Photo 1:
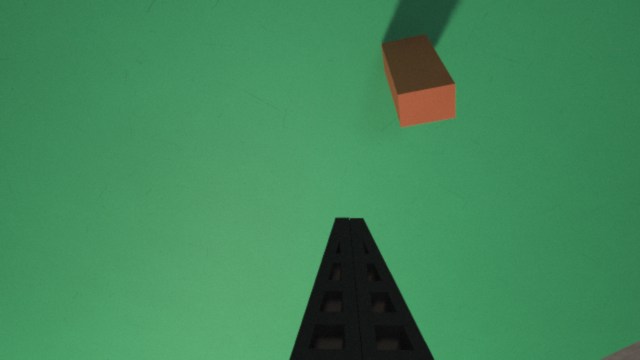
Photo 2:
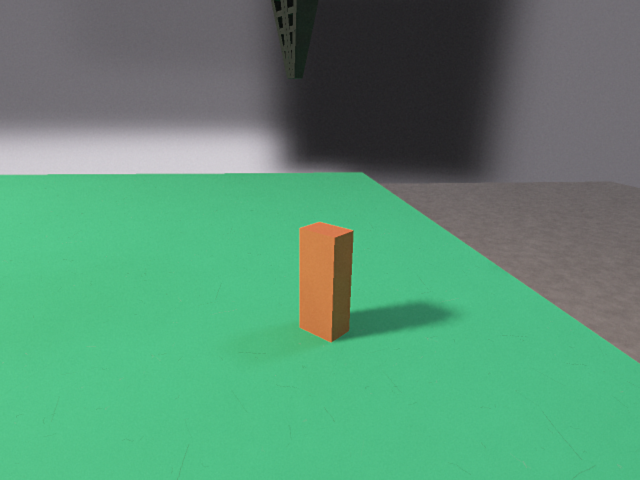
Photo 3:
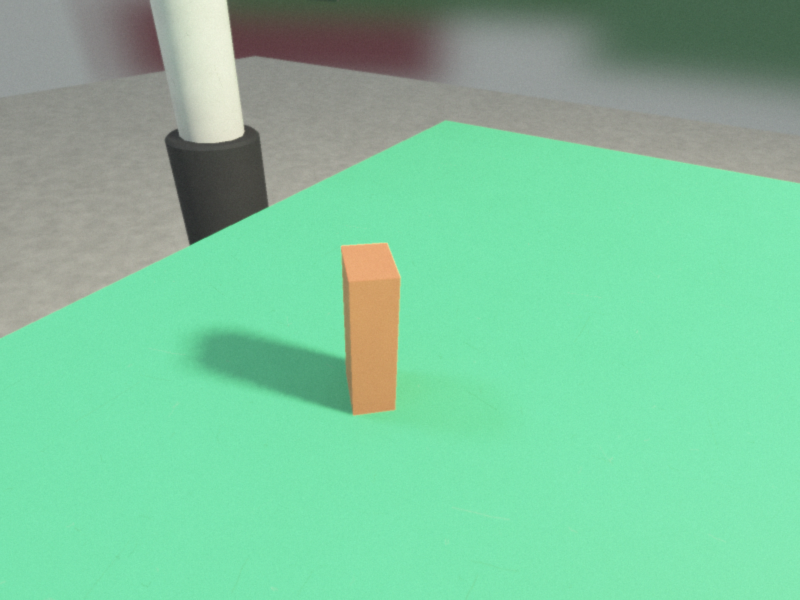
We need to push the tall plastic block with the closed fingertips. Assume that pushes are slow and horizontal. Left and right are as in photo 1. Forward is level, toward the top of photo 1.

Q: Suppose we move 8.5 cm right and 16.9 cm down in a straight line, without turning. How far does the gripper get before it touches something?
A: About 10.0 cm
